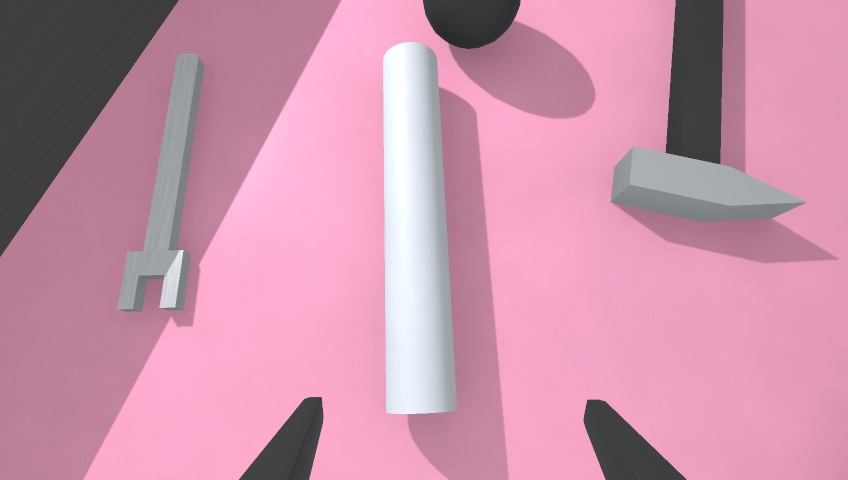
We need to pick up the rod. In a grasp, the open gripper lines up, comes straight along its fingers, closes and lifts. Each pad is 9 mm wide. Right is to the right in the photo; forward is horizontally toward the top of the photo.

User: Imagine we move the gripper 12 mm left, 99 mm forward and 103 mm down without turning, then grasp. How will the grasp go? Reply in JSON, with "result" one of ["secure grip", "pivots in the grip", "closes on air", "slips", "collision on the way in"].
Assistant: {"result": "secure grip"}

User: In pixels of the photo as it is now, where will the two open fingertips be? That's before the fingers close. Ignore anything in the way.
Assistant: (352, 213) and (478, 215)
